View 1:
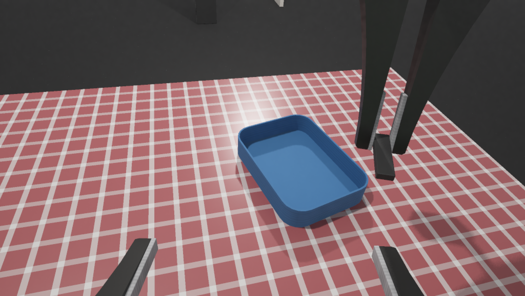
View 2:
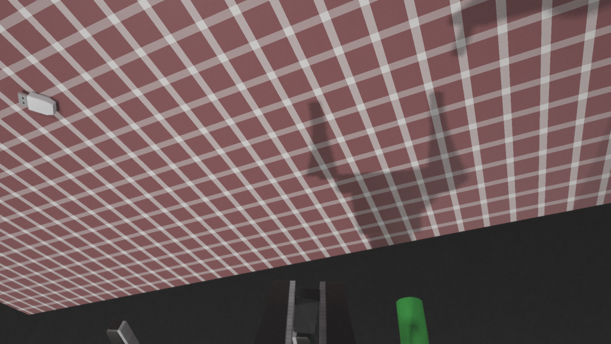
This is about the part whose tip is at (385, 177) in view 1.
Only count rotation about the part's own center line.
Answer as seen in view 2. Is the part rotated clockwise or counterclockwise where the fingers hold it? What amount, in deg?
3° clockwise
